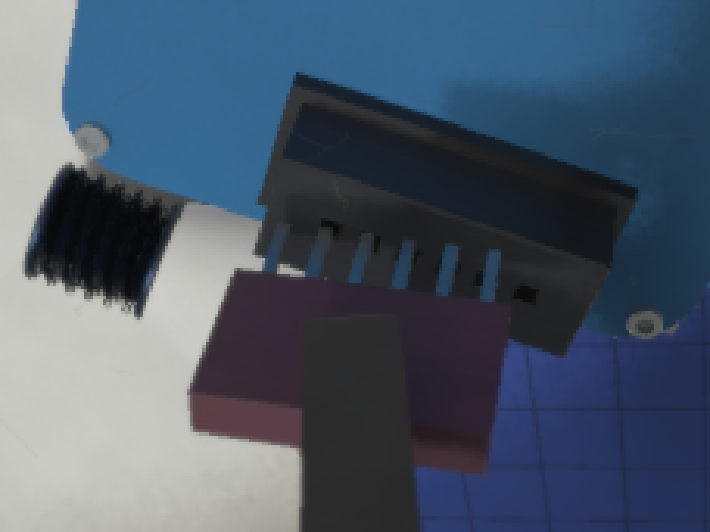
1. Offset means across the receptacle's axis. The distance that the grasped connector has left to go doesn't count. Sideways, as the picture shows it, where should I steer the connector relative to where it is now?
Further right
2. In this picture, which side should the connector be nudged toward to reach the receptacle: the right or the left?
It should be nudged toward the right.
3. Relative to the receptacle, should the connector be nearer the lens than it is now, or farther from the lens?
Farther
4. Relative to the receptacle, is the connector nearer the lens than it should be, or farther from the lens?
Nearer
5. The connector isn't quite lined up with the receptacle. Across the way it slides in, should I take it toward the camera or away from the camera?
away
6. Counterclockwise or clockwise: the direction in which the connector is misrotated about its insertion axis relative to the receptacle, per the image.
counterclockwise
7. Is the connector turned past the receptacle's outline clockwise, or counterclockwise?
counterclockwise
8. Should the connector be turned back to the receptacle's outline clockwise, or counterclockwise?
clockwise
